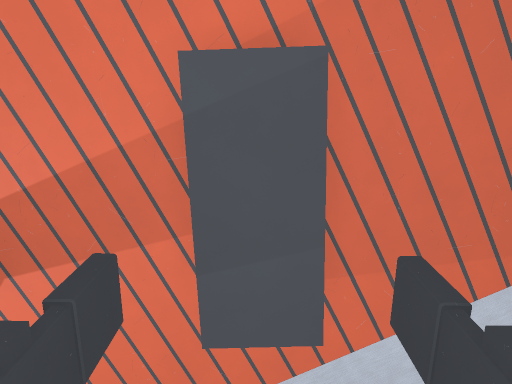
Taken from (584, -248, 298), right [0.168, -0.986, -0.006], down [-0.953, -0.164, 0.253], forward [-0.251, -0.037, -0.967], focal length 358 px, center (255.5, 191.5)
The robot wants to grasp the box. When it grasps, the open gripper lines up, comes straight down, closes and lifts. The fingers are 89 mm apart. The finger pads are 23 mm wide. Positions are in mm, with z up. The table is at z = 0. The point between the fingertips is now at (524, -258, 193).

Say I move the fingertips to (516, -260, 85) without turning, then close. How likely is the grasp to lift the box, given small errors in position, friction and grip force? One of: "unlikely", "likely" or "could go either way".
could go either way
